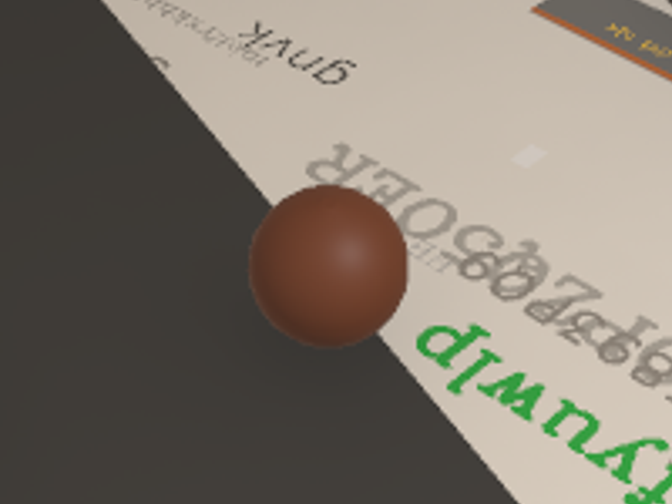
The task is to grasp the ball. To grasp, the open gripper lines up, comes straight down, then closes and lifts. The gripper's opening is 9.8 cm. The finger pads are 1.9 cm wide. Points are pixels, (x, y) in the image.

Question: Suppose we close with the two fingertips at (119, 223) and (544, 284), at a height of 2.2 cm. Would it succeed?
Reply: Yes.
